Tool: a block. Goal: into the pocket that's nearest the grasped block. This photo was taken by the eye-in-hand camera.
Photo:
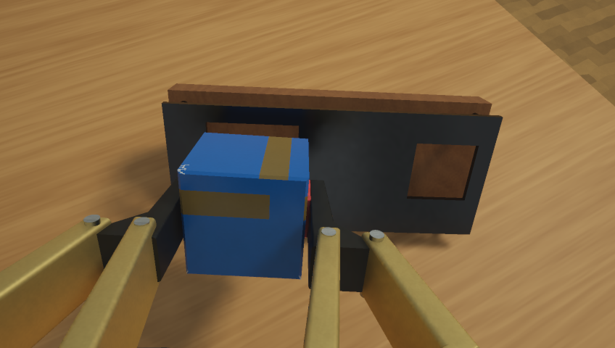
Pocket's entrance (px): (253, 166)
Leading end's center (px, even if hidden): (256, 180)
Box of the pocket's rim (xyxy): [205, 122, 299, 206]
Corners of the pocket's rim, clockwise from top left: (205, 122), (299, 125), (295, 206), (211, 203)
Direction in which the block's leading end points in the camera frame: [0.00, -0.43, 0.90]
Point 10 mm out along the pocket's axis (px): (250, 174)
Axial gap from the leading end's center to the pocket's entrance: 23 mm
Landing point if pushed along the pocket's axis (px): (260, 160)

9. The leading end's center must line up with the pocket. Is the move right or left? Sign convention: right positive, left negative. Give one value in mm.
-3

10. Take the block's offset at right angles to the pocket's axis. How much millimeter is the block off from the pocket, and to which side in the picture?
3 mm to the right

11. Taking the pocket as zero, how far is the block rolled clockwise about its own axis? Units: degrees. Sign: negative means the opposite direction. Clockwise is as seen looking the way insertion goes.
1

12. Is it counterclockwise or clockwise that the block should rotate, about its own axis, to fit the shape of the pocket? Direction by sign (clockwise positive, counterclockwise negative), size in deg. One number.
-1

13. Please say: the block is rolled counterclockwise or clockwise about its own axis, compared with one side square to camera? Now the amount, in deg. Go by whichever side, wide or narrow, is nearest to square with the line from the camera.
12 deg counterclockwise

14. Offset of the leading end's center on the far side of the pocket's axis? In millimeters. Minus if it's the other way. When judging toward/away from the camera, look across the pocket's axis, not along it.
-4
